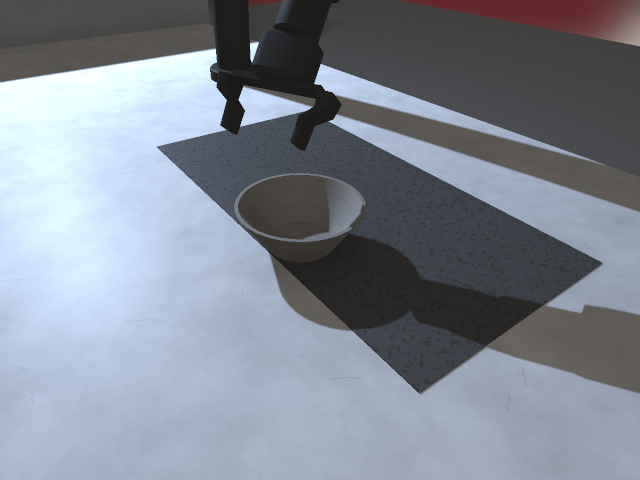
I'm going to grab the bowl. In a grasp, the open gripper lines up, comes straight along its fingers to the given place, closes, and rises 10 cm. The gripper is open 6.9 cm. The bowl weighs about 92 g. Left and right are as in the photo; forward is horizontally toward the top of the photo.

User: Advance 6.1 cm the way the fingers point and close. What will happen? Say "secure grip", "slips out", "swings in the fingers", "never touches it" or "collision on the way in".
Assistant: swings in the fingers
